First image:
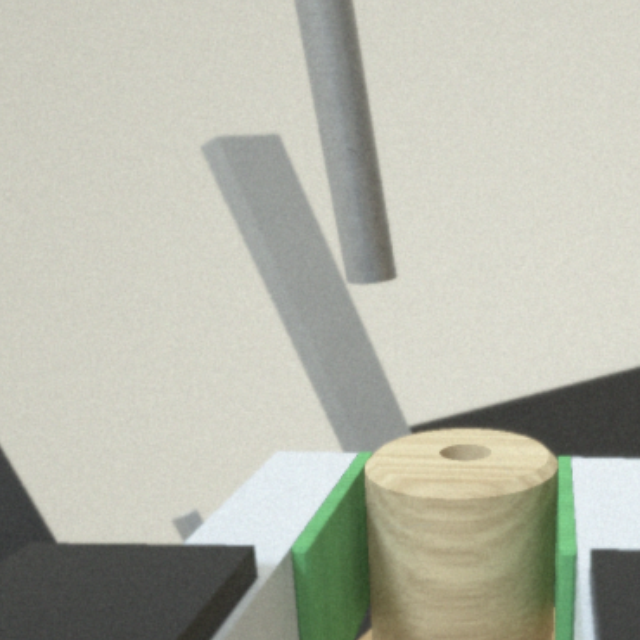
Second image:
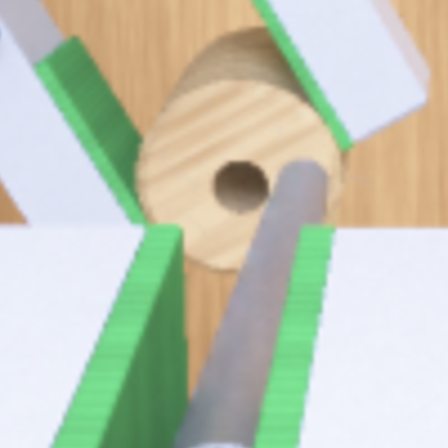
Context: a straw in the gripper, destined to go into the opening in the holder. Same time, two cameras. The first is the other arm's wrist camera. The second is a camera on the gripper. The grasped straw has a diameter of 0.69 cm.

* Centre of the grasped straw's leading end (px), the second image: (302, 184)
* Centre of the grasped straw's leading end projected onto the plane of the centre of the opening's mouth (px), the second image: (314, 135)
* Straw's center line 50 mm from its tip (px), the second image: (287, 244)
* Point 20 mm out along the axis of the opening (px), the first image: (465, 322)
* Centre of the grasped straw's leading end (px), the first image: (372, 279)
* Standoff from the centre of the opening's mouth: 2.59 cm
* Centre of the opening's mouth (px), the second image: (240, 187)
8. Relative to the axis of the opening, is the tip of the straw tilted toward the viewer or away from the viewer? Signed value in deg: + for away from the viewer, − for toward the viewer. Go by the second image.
9
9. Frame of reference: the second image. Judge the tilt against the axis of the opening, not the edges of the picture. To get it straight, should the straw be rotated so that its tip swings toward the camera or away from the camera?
Toward the camera
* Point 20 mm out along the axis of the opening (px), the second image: (226, 228)
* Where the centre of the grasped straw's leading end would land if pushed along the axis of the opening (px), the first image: (379, 453)
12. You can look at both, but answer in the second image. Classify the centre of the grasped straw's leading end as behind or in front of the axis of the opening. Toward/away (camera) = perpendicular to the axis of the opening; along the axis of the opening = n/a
In front
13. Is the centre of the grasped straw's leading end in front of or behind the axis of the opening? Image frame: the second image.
In front
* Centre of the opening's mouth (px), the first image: (465, 452)
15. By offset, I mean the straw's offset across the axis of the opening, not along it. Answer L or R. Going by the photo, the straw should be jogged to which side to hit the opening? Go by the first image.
R
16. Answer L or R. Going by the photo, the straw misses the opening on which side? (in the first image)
L
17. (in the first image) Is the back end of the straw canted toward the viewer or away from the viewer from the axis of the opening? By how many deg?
Toward, 5°
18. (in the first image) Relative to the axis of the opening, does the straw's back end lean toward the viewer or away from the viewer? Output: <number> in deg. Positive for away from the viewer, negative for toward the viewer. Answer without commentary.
-5
